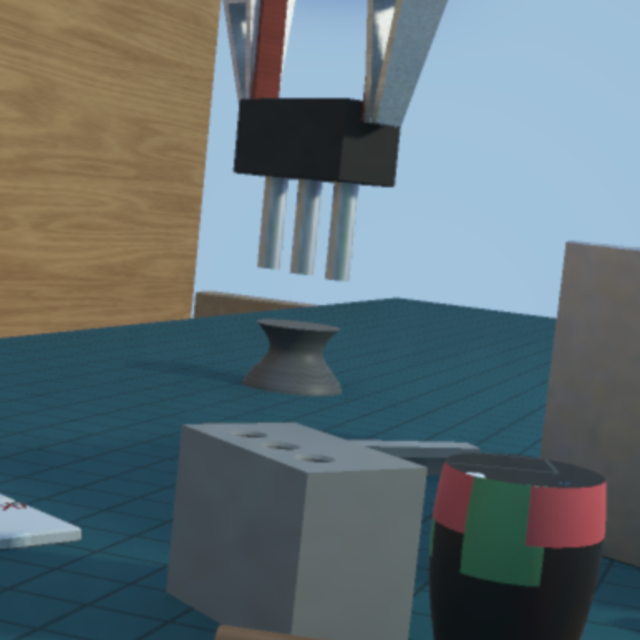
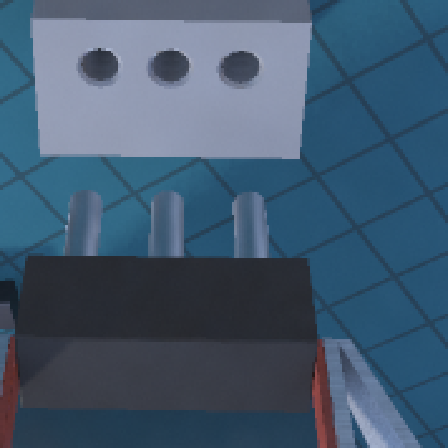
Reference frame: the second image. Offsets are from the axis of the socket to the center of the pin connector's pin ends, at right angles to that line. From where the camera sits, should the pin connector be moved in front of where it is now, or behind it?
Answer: in front
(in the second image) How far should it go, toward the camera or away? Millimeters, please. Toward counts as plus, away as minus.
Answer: +0.9 mm
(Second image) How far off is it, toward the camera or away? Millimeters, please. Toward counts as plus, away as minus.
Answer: -0.9 mm
